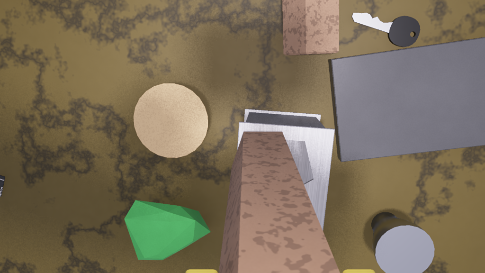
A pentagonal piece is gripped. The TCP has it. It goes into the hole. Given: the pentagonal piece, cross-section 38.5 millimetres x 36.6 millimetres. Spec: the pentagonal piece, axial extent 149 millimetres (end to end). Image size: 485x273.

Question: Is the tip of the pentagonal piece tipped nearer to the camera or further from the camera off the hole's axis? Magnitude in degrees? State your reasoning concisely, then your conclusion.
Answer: If it were straight, the pentagonal piece would be seen about 15° from end-on
It's seen about 17° from end-on
Its tail end leans 17 - 15 = 2° further from the camera, so its tip points nearer to the camera
=> 2° nearer
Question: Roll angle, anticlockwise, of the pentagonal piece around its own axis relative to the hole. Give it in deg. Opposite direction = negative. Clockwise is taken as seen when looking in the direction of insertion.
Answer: 4
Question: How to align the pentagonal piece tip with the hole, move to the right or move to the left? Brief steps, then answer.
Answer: Tip at (262, 156), hole at (282, 166)
Gap along the axis ≈ 1.4 mm
Pushed straight in, it lands at (262, 155)
Its miss has a component of 19.1 px to the left
Scale that way ≈ 1.59 px/mm
Offset = 19.1 / 1.59 = 12.0 mm
=> right
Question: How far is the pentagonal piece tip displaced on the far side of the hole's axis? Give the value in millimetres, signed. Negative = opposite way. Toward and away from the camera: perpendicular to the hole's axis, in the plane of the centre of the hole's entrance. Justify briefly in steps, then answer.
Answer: Tip at (262, 156), hole at (282, 166)
Gap along the axis ≈ 1.4 mm
Pushed straight in, it lands at (262, 155)
Its miss has a component of 11.3 px nearer to the camera
Scale that way ≈ 1.54 px/mm
Offset = 11.3 / 1.54 = 7.3 mm
=> -7.3
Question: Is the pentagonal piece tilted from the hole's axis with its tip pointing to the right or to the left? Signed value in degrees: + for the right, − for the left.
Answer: -3
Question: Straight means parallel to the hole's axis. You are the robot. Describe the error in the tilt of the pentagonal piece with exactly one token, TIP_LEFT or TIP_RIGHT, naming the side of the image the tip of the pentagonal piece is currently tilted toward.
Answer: TIP_LEFT
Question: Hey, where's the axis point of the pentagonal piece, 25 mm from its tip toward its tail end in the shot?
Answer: (264, 169)
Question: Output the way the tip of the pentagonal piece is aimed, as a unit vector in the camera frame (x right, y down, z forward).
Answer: [0.01, -0.23, 0.97]
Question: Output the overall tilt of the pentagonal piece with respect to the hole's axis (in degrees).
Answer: 4
